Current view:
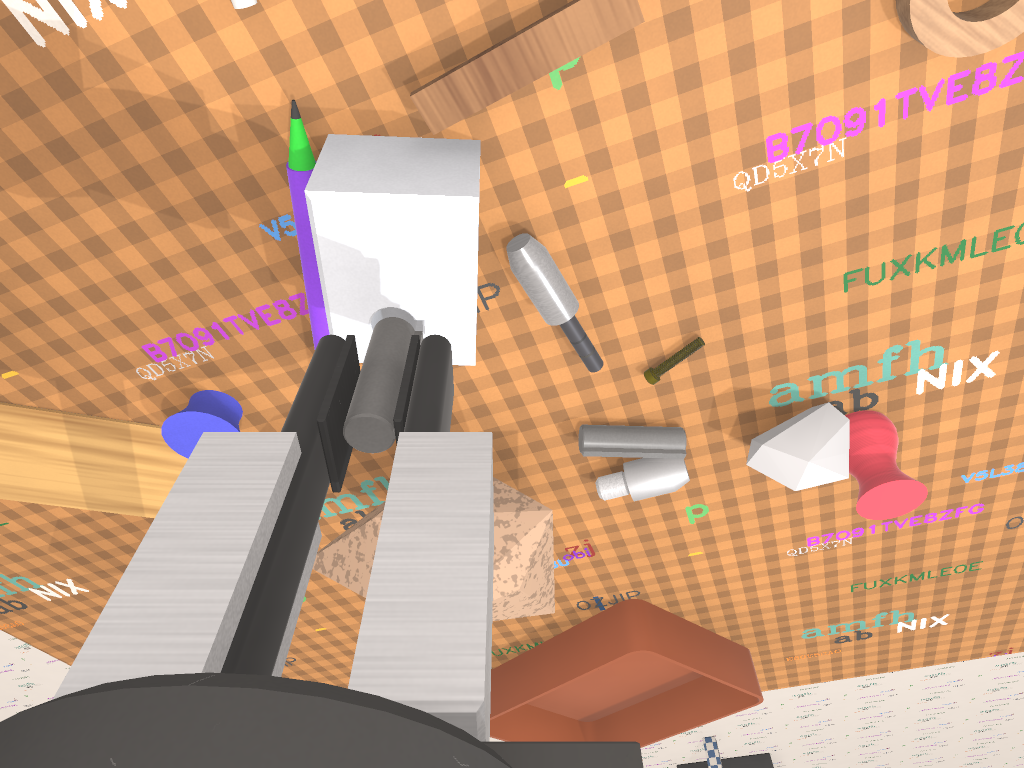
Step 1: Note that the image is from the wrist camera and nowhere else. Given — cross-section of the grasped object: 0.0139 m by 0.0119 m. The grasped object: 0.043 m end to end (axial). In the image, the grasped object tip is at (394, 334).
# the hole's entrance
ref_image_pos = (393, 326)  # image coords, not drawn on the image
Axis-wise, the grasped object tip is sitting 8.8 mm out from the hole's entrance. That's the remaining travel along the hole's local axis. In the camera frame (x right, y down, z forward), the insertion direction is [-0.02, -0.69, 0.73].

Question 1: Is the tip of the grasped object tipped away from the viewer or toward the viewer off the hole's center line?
Away

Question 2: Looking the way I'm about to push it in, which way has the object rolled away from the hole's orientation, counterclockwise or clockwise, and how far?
Counterclockwise, 3°.

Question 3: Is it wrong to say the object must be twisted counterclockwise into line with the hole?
Yes

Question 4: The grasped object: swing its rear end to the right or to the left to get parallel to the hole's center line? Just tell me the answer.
Right

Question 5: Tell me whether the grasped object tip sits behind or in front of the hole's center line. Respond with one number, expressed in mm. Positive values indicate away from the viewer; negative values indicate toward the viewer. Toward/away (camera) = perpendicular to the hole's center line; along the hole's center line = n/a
-5

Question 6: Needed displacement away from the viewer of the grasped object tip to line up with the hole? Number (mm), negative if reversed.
+5
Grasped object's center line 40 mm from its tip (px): (370, 427)
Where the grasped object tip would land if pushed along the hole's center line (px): (398, 314)
